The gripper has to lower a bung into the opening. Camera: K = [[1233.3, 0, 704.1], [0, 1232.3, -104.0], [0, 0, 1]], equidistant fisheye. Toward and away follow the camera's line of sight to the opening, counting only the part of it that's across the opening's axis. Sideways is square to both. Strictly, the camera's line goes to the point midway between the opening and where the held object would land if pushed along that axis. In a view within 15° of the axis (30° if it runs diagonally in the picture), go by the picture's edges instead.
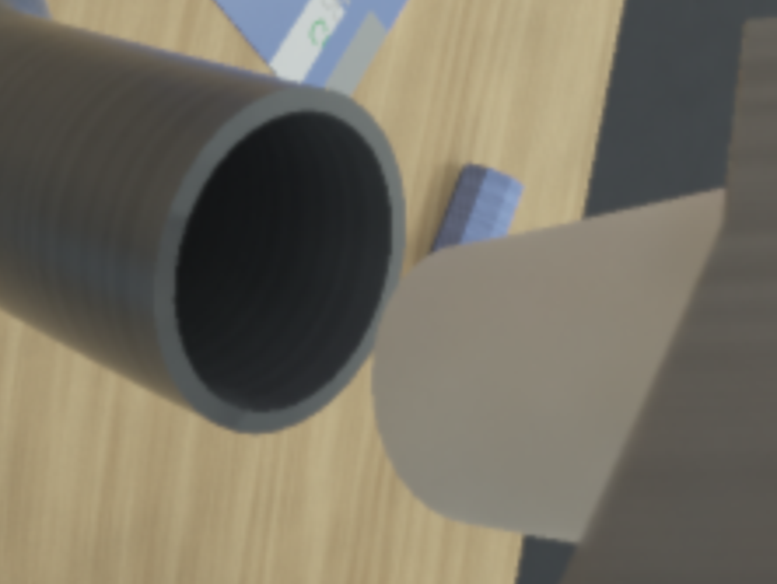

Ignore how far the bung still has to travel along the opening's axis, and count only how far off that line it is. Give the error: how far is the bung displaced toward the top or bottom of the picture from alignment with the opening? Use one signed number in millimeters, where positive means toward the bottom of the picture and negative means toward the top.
+3 mm
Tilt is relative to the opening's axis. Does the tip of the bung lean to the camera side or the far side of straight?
It leans to the far side, by 14°.
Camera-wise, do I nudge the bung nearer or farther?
nearer
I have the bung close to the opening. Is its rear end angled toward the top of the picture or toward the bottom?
Top
